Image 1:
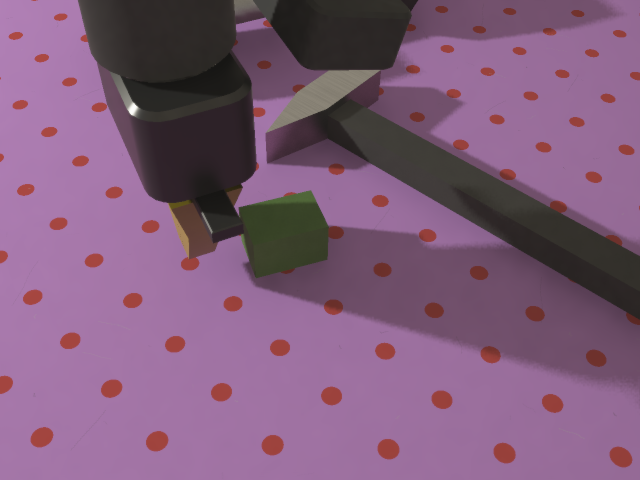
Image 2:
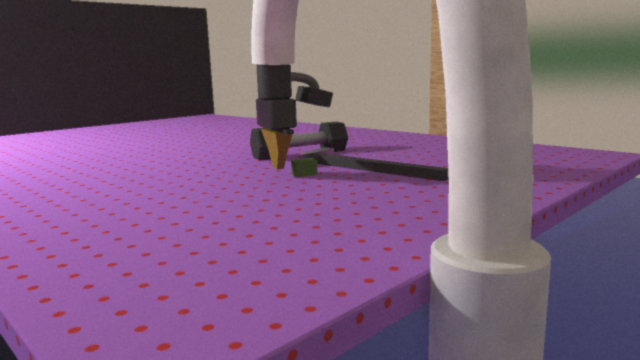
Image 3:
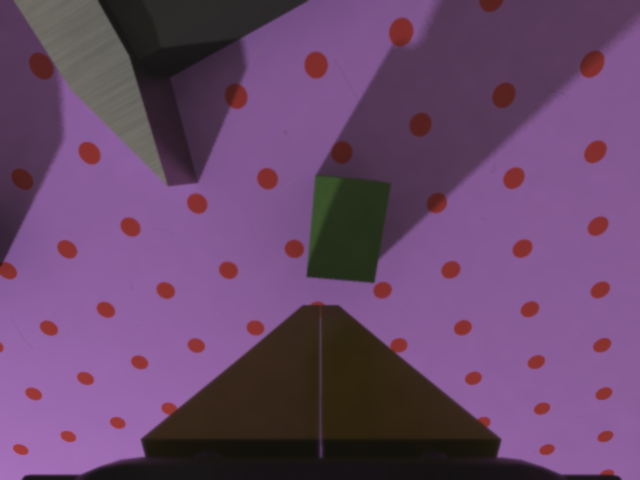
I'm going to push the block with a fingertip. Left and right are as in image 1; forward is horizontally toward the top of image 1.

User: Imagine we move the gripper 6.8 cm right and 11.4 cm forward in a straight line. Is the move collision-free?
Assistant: No
